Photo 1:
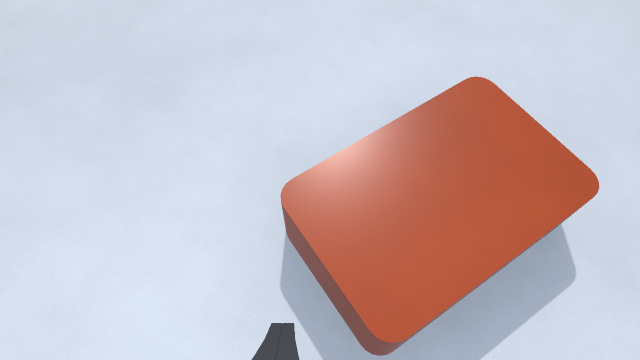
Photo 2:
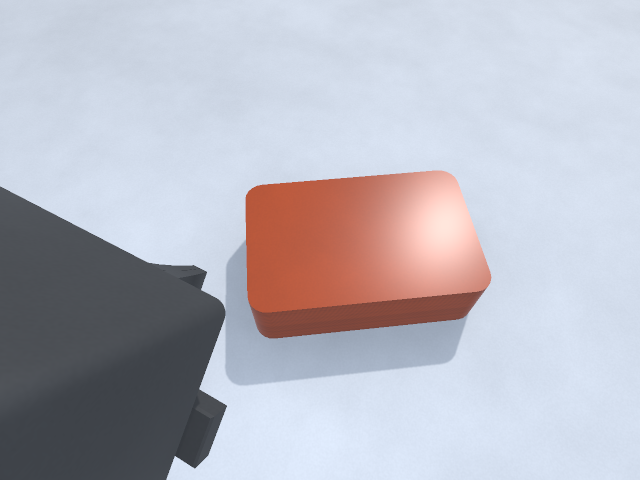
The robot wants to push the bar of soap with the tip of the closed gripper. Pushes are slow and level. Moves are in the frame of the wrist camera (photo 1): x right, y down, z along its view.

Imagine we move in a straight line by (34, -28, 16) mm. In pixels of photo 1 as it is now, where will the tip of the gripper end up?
(394, 230)

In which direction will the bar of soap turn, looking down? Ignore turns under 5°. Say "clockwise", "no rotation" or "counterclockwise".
no rotation

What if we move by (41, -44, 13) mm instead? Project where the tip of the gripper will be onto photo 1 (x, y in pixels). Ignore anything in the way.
(416, 181)
